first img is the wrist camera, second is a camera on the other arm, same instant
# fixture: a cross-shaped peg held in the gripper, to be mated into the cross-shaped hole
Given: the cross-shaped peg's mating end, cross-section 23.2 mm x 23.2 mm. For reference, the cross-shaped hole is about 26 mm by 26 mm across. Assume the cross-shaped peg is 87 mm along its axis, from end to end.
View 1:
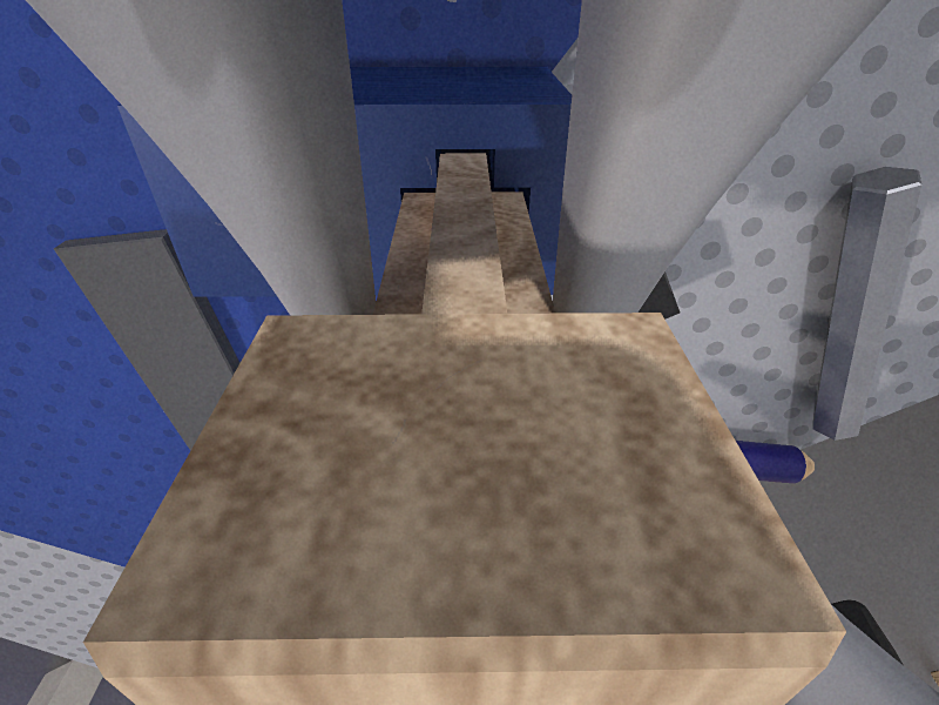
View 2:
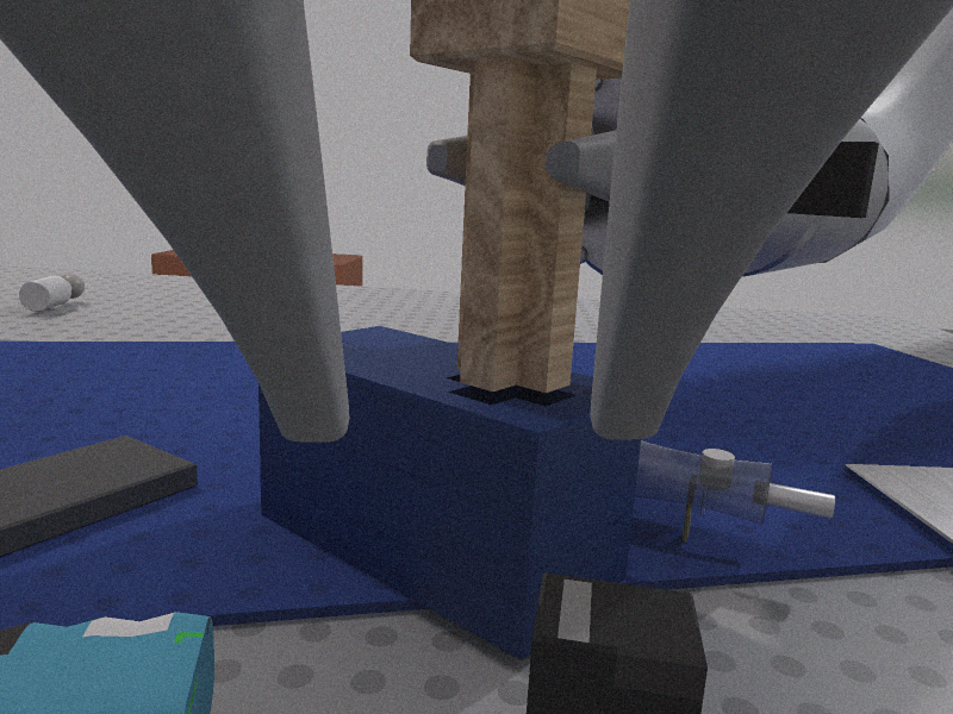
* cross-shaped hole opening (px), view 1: [465, 215]
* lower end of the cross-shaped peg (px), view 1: [463, 213]
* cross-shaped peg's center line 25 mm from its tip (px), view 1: [464, 273]
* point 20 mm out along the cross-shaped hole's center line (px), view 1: [466, 260]
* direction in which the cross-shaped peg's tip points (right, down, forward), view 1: [-0.01, -0.61, 0.79]
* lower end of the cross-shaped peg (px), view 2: [511, 376]
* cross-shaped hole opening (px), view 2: [509, 386]
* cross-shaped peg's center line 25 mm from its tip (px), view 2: [519, 257]
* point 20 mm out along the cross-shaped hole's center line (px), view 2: [515, 291]
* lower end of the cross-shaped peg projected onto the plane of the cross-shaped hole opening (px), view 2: [511, 384]
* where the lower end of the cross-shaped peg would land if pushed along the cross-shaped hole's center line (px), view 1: [463, 210]
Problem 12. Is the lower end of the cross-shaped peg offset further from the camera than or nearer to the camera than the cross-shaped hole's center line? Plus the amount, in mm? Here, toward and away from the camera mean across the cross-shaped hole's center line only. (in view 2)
further, 1 mm
